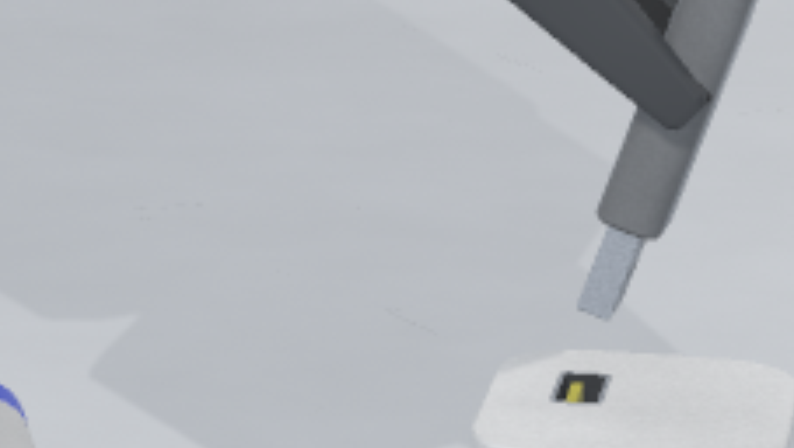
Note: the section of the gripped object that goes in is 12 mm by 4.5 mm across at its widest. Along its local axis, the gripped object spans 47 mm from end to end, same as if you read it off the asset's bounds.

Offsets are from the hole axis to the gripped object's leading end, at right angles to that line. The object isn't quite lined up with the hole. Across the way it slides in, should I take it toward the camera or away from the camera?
toward
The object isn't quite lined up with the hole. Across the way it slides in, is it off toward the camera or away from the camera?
away
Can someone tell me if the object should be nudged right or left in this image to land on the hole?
It should be nudged left.
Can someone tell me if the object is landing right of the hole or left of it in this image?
It's landing right of it.
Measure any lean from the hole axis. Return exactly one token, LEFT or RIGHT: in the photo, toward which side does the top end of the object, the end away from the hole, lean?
RIGHT
